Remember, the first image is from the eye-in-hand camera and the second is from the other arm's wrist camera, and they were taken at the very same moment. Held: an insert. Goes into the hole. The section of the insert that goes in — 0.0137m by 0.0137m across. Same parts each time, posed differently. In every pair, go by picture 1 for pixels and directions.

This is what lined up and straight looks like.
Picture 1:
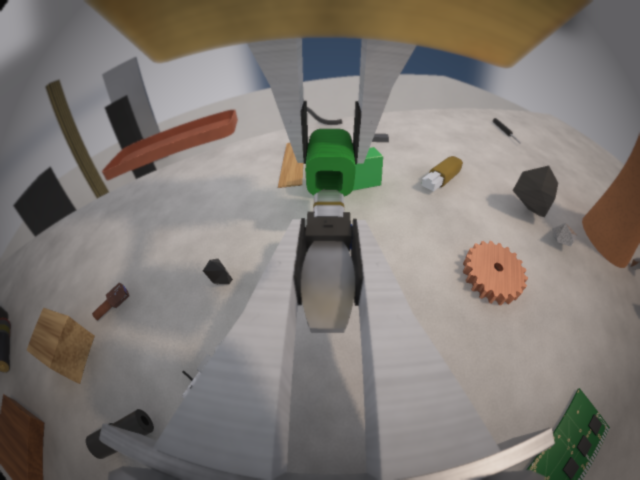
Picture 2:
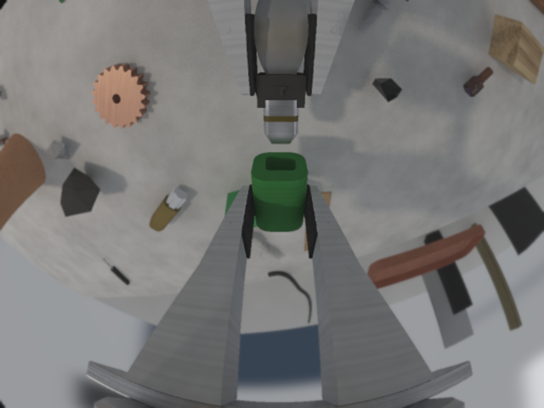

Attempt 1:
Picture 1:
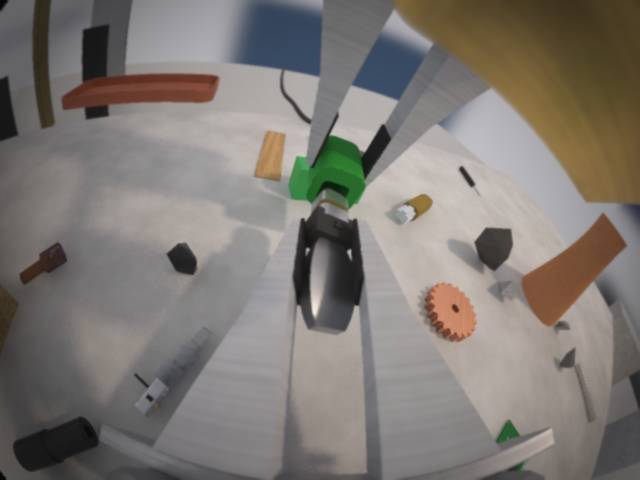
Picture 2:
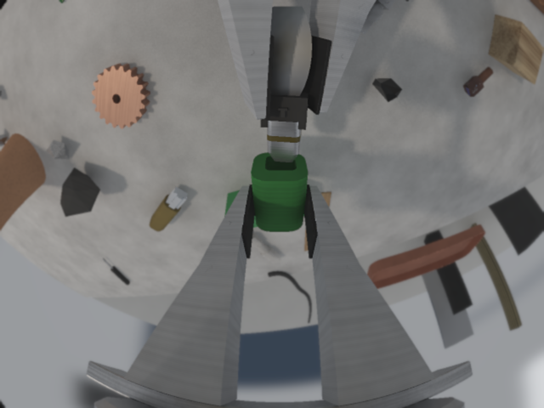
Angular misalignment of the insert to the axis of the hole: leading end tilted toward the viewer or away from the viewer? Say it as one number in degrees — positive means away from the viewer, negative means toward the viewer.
0

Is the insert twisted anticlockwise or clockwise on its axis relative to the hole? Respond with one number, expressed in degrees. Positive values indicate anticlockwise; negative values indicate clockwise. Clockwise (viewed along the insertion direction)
-8

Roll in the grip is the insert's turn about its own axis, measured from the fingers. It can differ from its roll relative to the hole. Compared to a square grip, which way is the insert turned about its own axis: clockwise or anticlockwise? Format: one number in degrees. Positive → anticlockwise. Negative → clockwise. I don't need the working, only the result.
-31

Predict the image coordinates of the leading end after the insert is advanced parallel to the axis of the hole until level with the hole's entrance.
(329, 192)

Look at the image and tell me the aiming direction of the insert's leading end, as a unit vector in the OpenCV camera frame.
[0.01, -0.79, 0.61]

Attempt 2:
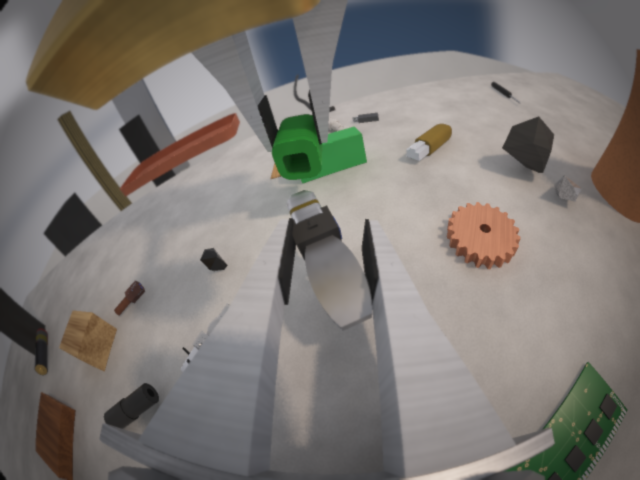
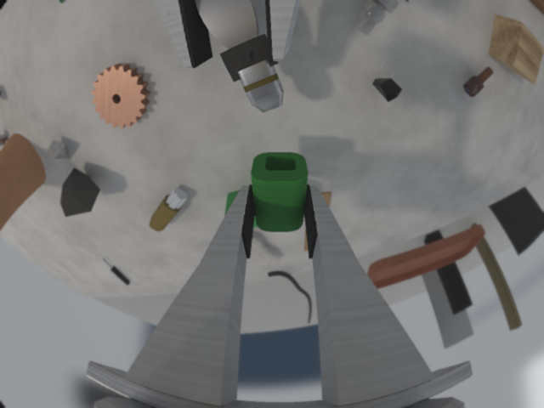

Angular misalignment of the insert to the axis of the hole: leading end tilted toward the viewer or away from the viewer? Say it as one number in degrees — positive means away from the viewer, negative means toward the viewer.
6

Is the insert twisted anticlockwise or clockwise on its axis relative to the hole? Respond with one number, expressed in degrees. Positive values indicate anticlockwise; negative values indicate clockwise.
0

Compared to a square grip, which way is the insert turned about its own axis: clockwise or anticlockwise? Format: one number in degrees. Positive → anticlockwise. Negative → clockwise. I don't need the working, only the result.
10

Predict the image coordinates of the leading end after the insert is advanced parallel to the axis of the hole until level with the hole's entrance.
(303, 165)

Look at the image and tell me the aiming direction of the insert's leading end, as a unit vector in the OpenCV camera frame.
[-0.37, -0.74, 0.56]

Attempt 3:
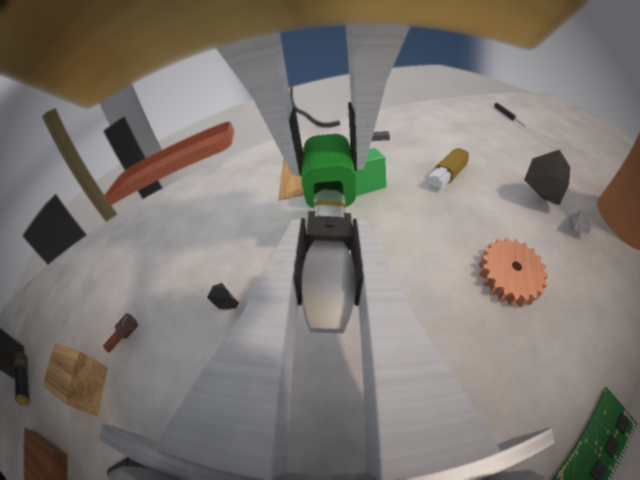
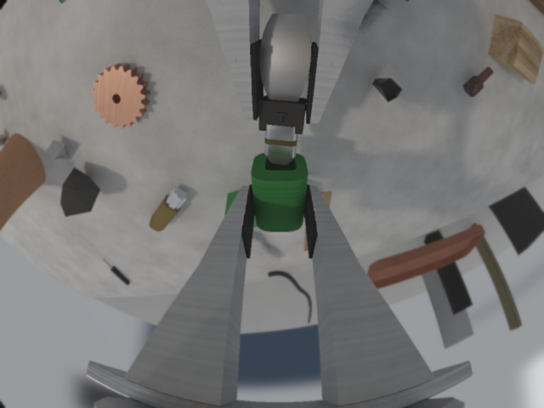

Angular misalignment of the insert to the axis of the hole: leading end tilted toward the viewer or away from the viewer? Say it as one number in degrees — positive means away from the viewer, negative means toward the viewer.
0

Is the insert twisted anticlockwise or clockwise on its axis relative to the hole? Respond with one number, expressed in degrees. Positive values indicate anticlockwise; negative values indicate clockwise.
-9

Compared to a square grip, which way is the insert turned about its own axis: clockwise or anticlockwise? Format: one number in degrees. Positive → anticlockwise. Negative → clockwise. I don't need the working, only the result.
-4

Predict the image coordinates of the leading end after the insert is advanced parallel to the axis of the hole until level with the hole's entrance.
(328, 196)

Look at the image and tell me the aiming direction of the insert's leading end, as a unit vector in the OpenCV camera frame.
[0.01, -0.80, 0.61]

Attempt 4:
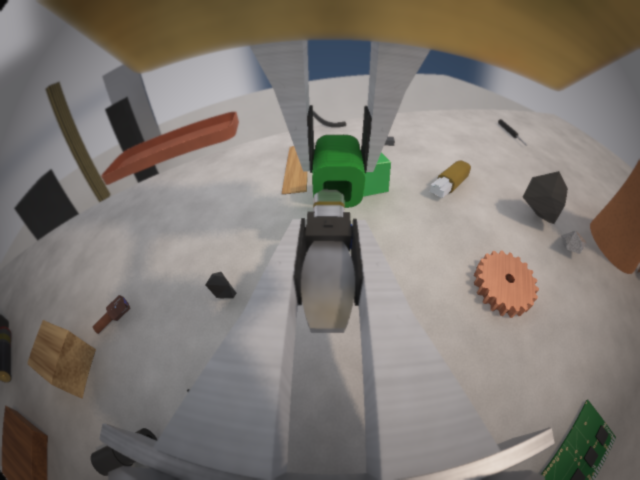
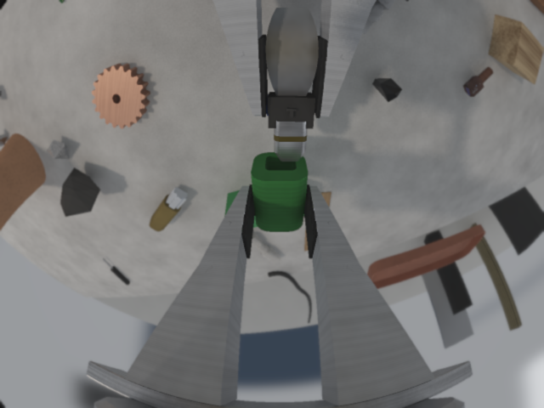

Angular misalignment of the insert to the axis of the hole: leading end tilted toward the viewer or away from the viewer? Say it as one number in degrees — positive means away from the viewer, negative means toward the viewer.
0

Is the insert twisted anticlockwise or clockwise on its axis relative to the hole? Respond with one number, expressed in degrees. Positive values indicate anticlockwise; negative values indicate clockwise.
-1

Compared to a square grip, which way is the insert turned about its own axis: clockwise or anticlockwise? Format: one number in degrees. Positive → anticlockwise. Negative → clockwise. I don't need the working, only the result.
0

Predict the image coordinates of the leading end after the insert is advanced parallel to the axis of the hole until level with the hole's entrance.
(329, 192)

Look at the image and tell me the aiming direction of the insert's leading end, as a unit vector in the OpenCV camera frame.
[0.01, -0.80, 0.61]
